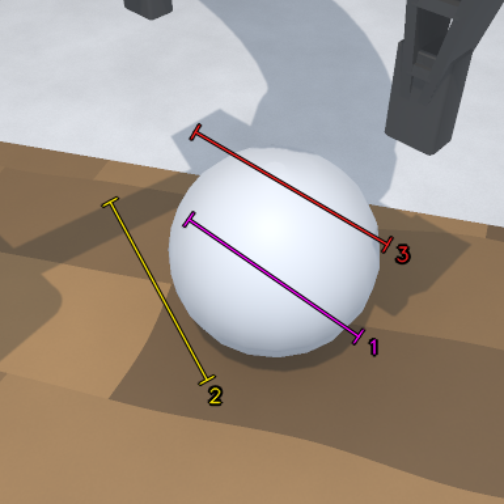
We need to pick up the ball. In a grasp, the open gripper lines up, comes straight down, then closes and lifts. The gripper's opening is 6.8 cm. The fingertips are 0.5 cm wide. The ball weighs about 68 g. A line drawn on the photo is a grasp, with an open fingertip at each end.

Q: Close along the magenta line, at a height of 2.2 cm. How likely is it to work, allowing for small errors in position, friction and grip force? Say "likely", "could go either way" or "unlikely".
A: likely
